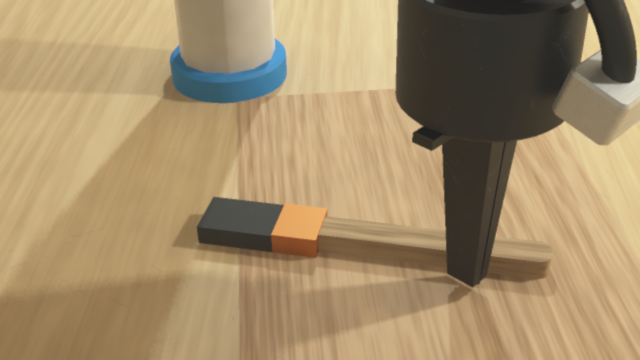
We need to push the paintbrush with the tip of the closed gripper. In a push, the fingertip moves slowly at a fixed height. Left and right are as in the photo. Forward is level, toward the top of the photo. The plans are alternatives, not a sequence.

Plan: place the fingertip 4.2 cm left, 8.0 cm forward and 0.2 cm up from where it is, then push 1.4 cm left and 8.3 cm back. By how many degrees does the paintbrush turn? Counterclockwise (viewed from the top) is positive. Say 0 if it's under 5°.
-32

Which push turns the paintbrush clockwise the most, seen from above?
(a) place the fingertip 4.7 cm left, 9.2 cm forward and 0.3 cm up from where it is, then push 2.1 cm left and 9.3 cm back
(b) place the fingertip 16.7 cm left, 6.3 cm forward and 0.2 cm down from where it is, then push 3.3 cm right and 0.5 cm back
(a)

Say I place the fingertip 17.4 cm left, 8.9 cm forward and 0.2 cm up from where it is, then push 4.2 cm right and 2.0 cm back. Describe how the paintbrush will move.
It slides along with almost no turn.

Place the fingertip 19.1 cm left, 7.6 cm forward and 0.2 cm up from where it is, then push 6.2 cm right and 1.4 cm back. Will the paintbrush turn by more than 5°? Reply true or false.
false

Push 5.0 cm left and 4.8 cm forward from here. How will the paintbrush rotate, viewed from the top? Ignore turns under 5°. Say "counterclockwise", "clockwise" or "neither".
counterclockwise

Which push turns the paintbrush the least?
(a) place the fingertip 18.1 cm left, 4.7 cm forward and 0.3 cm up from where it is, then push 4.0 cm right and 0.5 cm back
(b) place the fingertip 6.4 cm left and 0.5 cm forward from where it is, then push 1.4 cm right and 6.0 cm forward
(a)

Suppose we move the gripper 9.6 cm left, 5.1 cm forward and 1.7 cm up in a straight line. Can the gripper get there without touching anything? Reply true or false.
false

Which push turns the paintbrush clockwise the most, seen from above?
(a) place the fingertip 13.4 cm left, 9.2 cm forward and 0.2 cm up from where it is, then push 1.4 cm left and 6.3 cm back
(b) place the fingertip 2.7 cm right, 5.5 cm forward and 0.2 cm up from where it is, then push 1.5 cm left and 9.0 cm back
(b)

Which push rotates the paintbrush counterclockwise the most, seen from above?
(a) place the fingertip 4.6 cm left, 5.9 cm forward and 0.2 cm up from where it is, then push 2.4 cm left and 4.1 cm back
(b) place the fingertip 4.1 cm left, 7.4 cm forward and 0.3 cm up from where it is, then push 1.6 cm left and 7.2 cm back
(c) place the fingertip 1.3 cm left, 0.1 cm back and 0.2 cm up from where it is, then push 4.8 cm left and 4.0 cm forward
(c)
